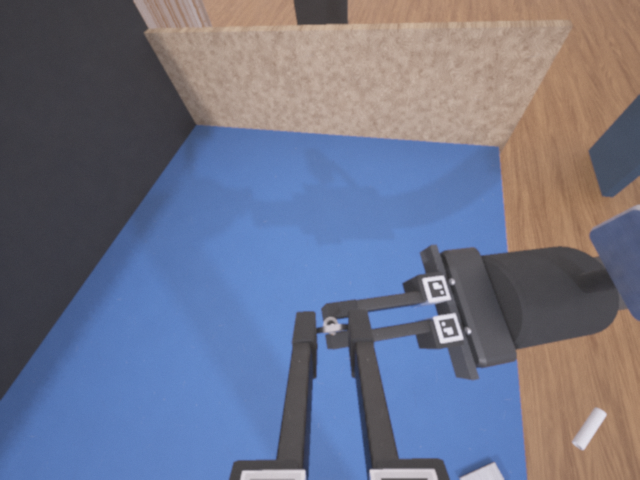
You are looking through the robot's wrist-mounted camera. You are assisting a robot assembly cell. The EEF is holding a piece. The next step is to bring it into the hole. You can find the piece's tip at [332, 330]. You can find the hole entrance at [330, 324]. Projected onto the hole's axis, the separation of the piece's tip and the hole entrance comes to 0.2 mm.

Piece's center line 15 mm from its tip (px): [332, 329]
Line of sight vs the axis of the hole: 3.2°
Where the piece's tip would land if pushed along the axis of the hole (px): [332, 330]
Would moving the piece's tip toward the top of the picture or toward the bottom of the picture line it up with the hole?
Up
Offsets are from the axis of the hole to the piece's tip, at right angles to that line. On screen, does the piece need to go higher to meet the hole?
Yes
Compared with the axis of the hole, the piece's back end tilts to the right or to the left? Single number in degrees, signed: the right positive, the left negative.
1.7
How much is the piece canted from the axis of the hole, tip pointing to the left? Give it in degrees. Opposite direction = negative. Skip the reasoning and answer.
1.7
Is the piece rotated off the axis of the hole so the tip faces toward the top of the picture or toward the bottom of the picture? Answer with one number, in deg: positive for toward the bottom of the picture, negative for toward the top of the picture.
1.4
